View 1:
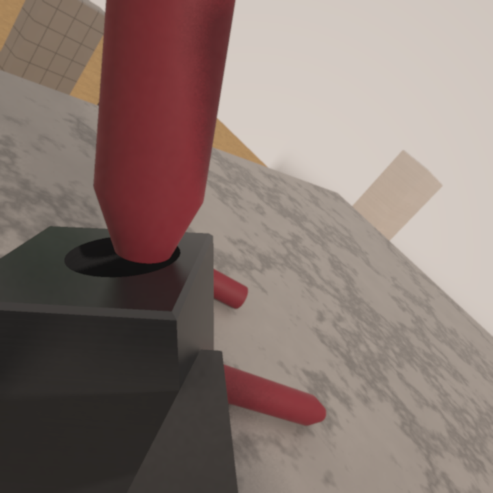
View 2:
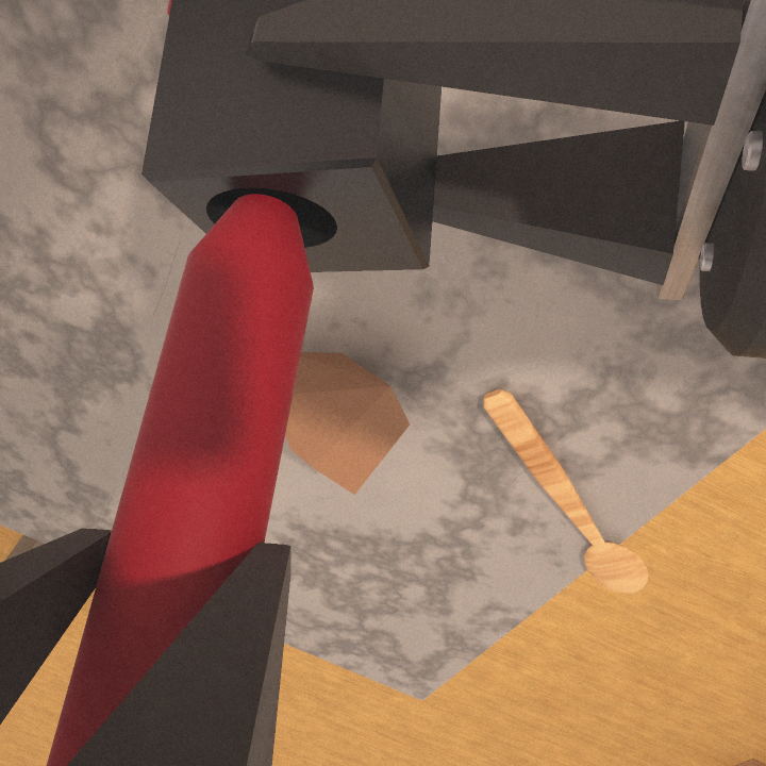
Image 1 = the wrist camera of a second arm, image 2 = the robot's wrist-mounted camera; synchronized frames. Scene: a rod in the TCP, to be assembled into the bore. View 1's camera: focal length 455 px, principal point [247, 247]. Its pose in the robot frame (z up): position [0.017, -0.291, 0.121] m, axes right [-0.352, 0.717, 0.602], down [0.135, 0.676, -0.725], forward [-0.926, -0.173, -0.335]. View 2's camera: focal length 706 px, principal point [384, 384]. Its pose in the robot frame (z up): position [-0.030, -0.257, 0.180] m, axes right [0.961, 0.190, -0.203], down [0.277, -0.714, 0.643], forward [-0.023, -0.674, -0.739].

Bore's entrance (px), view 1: [124, 254]
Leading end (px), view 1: [143, 251]
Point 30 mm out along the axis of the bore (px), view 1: [111, 100]
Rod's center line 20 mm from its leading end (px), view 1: [154, 153]
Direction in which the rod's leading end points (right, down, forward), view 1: [-0.19, 0.92, 0.35]
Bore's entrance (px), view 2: [272, 220]
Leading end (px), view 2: [265, 214]
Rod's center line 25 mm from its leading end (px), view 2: [234, 346]
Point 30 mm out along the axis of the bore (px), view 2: [251, 385]
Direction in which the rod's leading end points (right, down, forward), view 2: [0.13, -0.92, 0.38]
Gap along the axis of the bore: 1.1 mm
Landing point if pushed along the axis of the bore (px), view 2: [266, 209]
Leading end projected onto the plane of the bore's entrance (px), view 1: [143, 256]
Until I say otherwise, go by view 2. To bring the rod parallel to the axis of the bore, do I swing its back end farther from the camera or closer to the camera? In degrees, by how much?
8° farther
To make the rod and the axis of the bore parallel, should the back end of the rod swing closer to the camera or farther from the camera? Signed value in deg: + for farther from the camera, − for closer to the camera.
8
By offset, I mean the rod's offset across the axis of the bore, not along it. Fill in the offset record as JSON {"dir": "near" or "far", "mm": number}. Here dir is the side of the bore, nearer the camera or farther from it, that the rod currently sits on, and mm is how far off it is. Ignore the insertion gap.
{"dir": "near", "mm": 4.2}
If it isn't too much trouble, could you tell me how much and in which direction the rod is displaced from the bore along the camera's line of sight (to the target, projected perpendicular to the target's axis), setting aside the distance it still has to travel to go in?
4.2 mm toward the camera
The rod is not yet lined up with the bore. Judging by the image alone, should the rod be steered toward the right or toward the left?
Toward the right
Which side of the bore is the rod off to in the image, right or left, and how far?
Left, 1.3 mm
